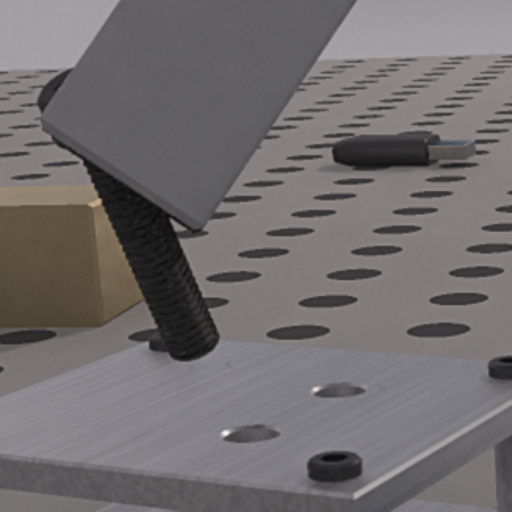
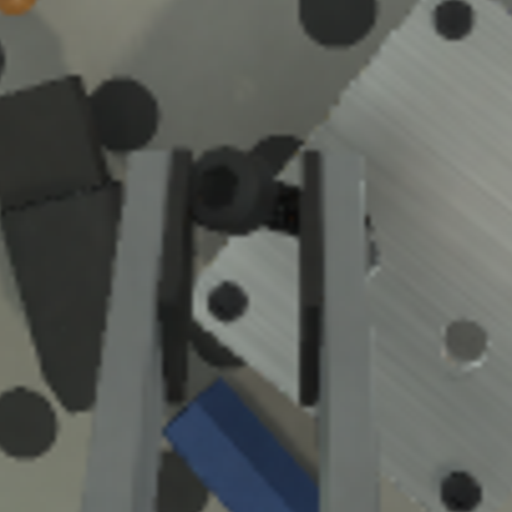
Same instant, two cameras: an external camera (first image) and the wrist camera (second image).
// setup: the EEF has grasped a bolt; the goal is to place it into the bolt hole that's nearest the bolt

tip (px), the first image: (194, 346)
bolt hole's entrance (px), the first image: (251, 433)
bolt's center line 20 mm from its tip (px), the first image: (128, 193)
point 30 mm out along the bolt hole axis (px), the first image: (228, 164)
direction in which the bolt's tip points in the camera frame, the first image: [0.23, 0.77, 0.59]
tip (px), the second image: (352, 229)
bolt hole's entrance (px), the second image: (355, 255)
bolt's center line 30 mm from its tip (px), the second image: (233, 192)
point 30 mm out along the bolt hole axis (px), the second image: (323, 301)
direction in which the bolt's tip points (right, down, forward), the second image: [0.48, 0.21, 0.85]
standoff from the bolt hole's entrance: 10.3 mm
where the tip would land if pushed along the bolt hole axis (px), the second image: (361, 218)
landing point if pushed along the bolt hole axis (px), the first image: (203, 436)
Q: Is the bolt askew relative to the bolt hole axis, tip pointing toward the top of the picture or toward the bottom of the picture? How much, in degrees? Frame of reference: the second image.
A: down, 16°
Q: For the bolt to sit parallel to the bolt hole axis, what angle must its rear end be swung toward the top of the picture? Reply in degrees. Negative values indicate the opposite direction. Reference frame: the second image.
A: -16
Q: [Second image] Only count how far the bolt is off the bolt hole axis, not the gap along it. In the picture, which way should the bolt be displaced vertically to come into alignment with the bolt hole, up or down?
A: Down
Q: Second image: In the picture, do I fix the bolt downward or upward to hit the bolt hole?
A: Fix it downward in the picture.
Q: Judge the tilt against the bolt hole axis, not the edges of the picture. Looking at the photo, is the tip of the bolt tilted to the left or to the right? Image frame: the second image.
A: To the right.
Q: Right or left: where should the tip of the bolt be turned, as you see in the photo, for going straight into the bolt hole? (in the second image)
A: left
